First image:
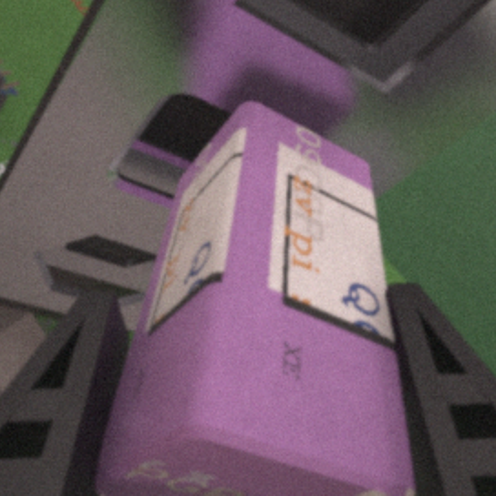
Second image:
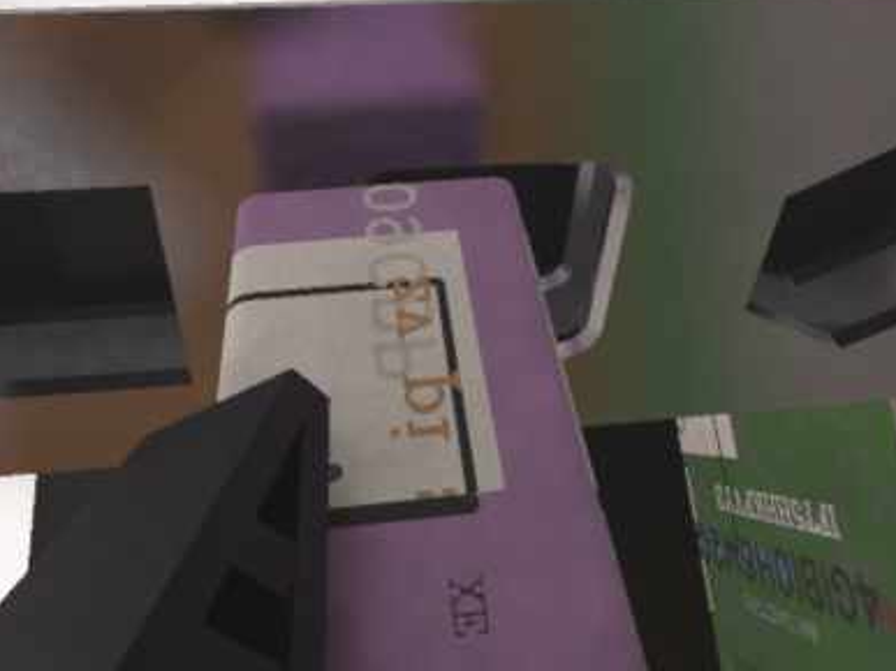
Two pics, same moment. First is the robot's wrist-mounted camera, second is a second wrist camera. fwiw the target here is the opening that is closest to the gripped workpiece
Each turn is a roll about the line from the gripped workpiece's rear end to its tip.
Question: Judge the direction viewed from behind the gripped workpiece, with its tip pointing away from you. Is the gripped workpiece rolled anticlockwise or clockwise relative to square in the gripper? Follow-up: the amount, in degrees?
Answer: Clockwise, 32°
